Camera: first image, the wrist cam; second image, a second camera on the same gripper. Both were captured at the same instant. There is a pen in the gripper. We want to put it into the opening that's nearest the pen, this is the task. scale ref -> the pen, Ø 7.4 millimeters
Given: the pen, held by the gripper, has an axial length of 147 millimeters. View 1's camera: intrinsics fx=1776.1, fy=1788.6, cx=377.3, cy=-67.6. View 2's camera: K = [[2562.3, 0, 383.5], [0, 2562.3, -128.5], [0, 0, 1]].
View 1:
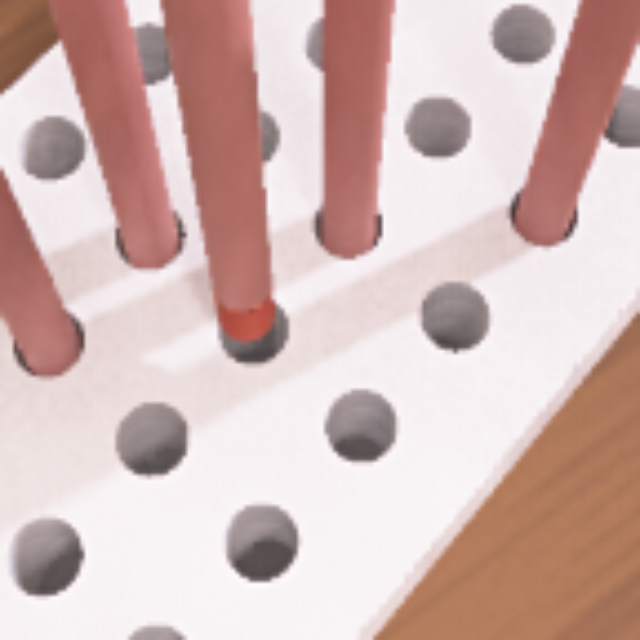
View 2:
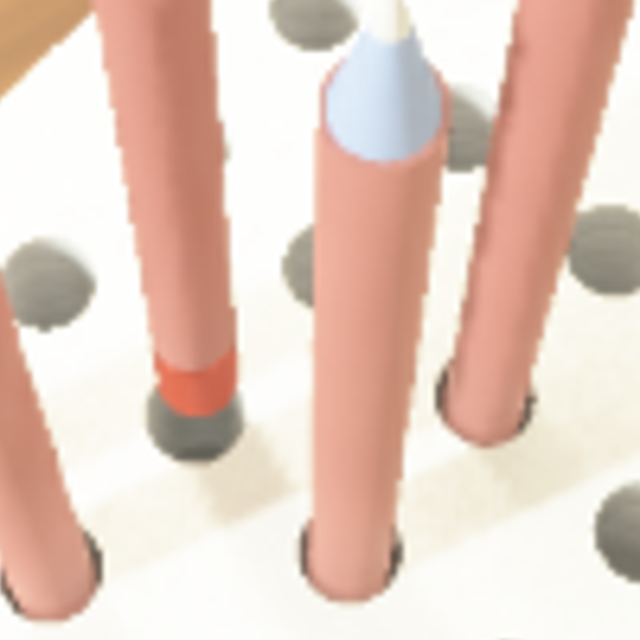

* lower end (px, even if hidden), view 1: (246,314)
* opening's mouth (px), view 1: (253,329)
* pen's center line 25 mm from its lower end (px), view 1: (238,254)
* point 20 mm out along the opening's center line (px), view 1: (248,284)
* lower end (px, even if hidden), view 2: (198,378)
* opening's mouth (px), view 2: (195,413)
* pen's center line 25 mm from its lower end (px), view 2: (187,288)
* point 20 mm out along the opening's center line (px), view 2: (186,348)
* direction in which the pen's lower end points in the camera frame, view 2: [-0.03, 0.46, 0.89]
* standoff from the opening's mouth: 9 mm
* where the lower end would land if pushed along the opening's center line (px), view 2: (201,407)
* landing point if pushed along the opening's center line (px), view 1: (248,333)
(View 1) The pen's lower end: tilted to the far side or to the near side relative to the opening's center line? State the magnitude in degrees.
0°
